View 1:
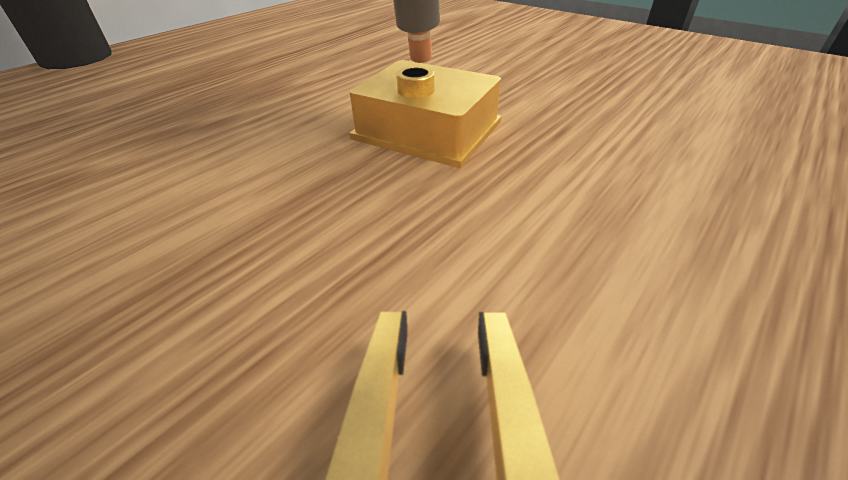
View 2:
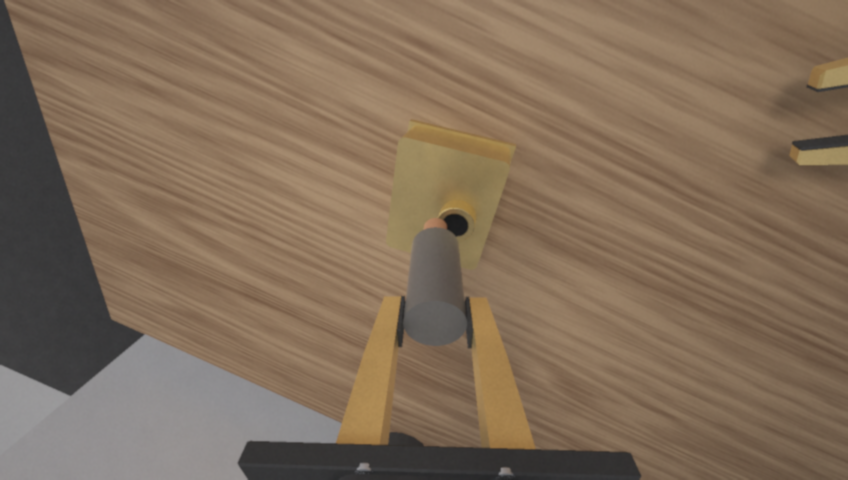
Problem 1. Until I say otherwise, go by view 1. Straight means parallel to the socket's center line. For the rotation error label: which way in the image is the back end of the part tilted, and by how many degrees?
Left, 3°

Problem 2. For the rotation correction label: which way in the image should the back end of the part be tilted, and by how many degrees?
Right, 3°

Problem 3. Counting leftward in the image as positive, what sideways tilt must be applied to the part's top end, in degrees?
-3°

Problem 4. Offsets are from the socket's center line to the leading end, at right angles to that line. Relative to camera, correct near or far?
Near

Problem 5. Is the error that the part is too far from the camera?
Yes

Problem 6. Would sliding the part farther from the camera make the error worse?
Yes

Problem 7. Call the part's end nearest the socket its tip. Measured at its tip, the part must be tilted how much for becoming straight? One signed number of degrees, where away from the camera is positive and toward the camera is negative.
-11°

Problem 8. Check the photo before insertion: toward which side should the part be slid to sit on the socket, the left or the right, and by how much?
The left, 3.8 mm

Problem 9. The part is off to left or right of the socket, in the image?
Right
